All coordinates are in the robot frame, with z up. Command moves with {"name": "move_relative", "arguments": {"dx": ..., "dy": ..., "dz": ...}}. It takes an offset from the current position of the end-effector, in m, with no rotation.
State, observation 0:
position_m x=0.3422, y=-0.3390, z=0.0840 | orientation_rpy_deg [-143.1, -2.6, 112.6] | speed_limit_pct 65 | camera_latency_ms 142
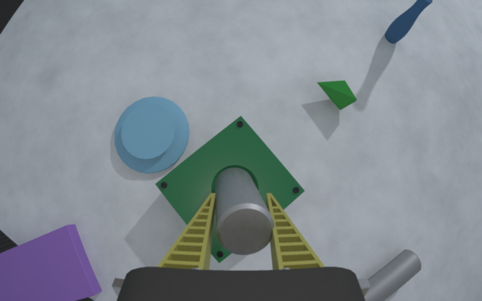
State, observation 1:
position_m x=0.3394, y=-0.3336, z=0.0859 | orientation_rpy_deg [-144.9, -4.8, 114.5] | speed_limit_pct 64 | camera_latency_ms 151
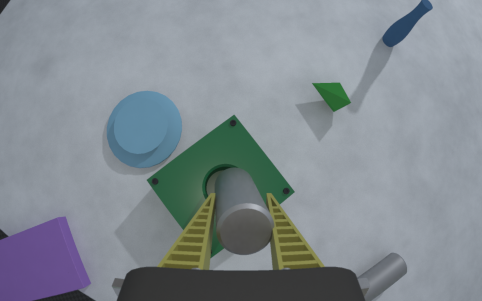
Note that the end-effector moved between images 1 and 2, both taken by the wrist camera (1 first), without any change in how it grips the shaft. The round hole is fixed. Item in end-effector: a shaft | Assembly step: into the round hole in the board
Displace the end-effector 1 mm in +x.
{"name": "move_relative", "arguments": {"dx": 0.0010, "dy": 0.0000, "dz": 0.0000}}
